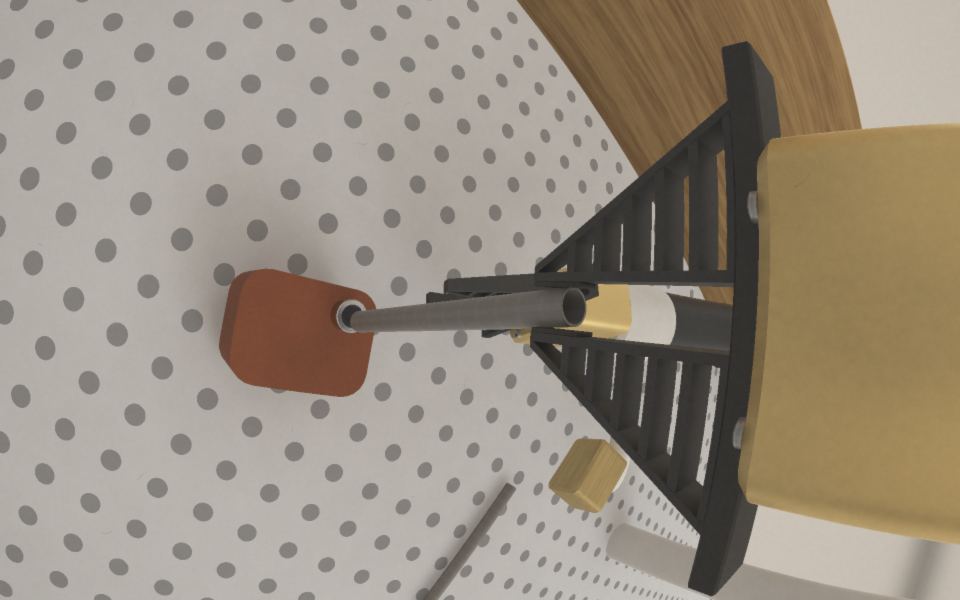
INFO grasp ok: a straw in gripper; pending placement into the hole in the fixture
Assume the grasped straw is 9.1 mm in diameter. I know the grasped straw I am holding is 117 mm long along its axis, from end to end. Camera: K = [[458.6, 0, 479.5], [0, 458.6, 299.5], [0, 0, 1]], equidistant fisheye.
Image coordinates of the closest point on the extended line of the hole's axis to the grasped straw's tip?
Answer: x=358, y=317

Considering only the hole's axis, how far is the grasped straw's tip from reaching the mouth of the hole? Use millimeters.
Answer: 6.4 mm

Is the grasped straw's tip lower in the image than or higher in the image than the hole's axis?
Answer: lower

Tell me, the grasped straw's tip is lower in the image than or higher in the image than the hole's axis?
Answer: lower

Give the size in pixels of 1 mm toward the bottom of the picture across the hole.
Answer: 2.3

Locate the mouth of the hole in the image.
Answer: x=352, y=316

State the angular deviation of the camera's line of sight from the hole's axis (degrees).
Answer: 23°

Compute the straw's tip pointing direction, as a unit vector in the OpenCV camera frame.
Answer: [-0.63, 0.07, 0.78]

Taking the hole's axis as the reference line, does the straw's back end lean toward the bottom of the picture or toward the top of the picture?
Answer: up

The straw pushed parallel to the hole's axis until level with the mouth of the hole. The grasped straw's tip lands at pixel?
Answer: x=354, y=320

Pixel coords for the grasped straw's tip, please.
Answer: x=359, y=321

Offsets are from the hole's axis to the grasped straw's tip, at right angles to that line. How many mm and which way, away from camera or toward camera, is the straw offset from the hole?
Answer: 1.2 mm away from the camera.

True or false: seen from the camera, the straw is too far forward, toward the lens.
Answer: False

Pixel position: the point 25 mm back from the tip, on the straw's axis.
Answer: x=385, y=320
